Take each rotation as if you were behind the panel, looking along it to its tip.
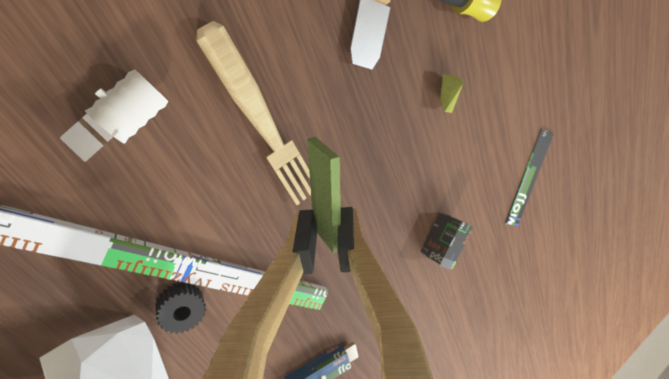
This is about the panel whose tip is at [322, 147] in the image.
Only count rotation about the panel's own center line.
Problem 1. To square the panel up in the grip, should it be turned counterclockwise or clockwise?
counterclockwise
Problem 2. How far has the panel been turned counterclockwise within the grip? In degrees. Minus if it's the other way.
-31
